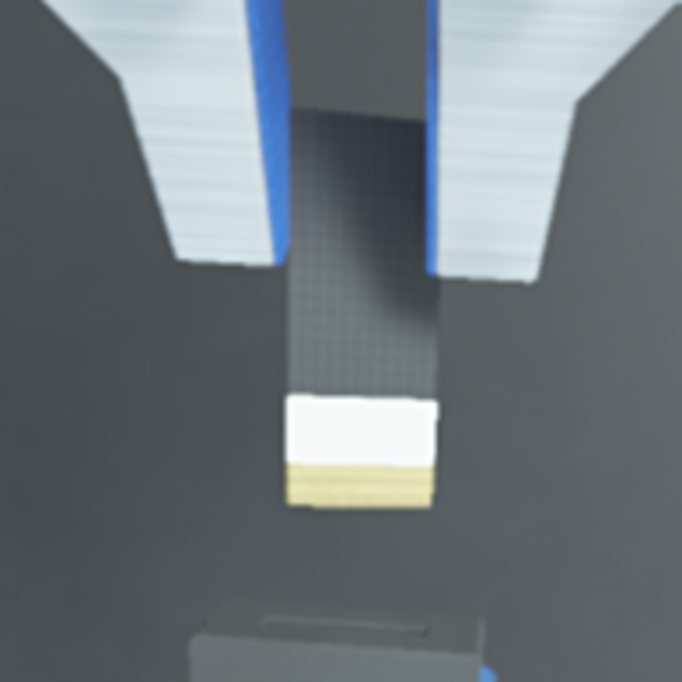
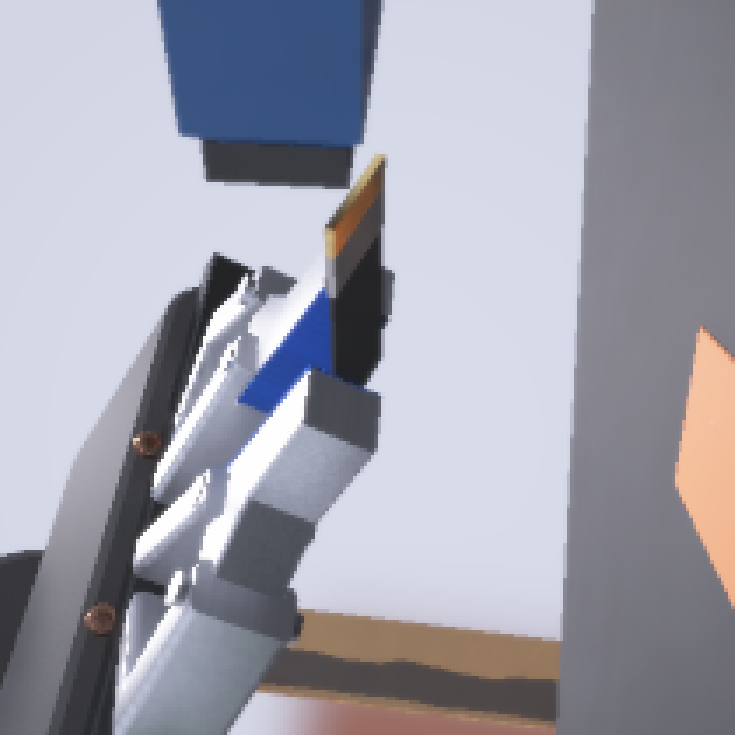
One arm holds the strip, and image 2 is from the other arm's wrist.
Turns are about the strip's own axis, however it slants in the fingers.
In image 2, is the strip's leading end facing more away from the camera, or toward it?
toward
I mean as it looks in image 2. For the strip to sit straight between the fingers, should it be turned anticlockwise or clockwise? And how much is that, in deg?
19° anticlockwise
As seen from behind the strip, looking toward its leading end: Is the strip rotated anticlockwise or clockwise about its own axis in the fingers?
anticlockwise
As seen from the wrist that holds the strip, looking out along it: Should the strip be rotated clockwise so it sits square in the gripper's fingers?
yes
